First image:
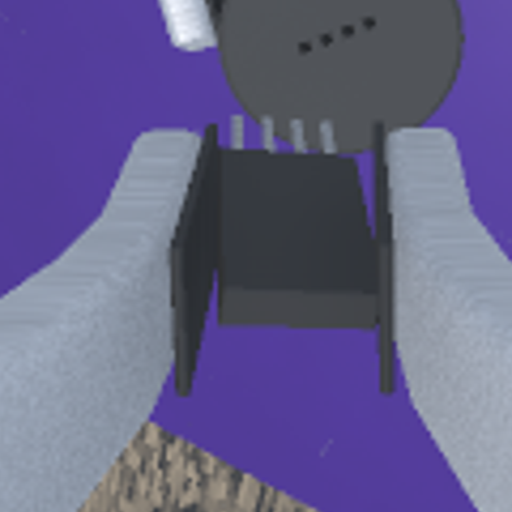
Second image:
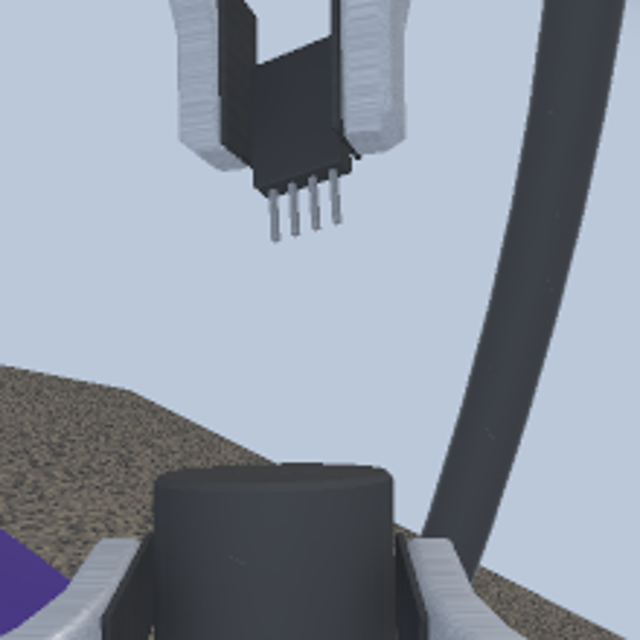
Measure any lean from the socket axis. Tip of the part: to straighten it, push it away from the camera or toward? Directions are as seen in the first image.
Away
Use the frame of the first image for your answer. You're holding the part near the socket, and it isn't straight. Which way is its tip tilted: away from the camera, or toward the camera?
toward
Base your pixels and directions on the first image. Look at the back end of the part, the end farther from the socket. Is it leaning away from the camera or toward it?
Away
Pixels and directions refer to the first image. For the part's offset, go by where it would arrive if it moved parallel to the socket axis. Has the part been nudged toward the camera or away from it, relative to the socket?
Toward it
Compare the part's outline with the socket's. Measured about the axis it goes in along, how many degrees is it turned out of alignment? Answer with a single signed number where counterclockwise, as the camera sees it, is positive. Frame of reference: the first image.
-30 degrees
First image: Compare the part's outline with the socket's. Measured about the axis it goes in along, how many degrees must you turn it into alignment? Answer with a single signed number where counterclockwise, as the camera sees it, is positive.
+30 degrees
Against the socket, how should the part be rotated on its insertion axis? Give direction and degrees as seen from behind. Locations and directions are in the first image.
Anticlockwise 30°
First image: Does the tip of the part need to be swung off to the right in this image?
Yes.
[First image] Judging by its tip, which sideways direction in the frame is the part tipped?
Left
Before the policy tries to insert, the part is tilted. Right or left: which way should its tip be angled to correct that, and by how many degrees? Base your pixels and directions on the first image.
Right, 7 degrees
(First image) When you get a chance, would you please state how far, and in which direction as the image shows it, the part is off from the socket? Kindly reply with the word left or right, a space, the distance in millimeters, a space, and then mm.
left 6.5 mm
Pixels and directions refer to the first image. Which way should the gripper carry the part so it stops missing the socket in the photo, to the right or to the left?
It should carry it to the right.
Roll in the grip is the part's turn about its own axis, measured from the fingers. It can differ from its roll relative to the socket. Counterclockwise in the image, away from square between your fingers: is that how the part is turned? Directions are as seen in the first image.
No
